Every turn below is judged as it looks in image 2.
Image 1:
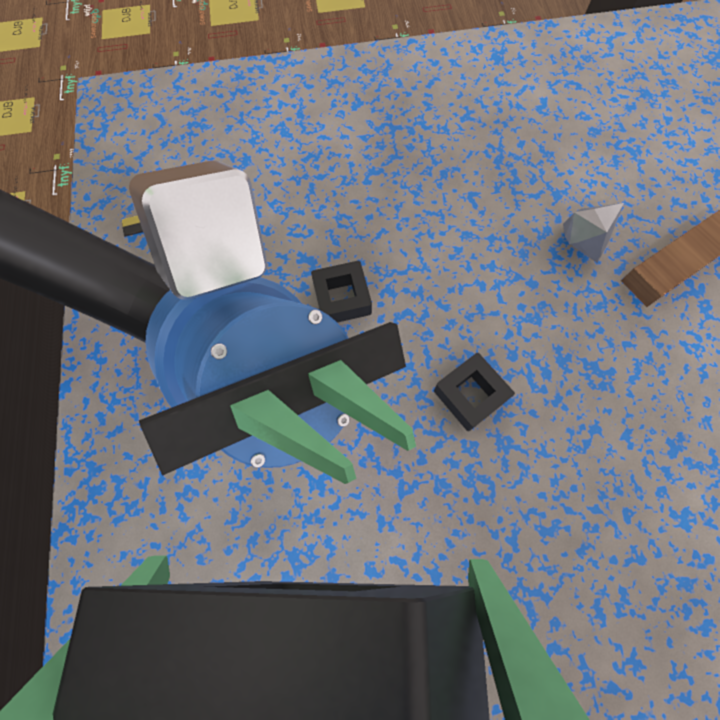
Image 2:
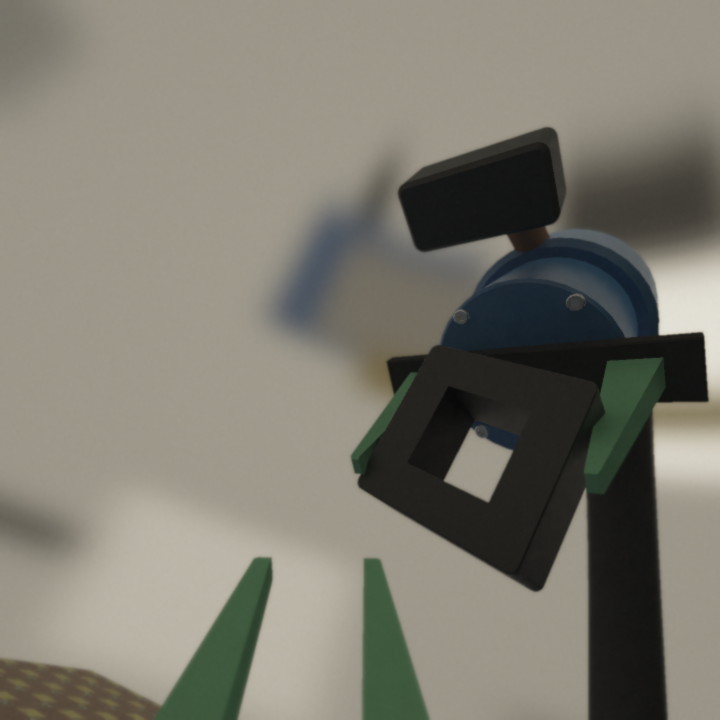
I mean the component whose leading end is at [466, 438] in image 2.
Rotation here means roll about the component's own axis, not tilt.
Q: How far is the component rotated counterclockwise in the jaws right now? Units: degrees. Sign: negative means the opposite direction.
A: -19.6

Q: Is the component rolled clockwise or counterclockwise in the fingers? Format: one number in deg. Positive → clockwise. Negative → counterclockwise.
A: +19.6
